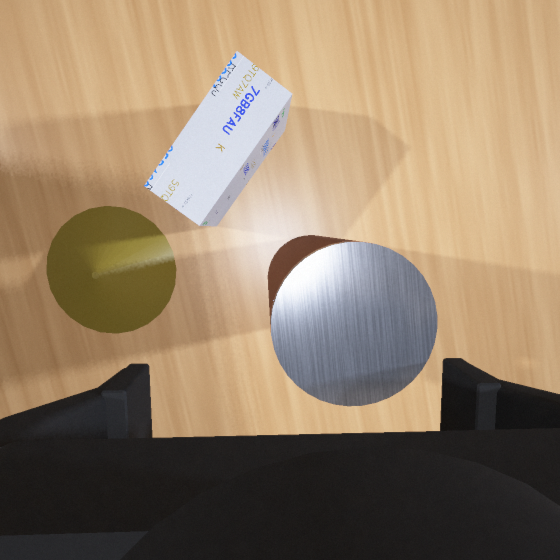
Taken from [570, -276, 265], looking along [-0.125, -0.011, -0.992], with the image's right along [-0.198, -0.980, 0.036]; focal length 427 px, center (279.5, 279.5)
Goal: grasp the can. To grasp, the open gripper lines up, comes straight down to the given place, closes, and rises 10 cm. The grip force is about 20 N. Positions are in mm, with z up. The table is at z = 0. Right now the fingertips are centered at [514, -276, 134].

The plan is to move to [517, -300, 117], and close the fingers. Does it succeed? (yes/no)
yes

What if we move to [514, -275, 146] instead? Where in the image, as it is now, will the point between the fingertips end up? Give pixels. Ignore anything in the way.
[300, 418]

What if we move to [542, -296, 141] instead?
[347, 306]

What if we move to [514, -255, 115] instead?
[238, 391]

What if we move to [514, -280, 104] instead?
[303, 368]

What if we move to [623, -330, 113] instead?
[388, 41]

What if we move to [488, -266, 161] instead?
[287, 541]

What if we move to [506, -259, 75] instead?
[255, 372]
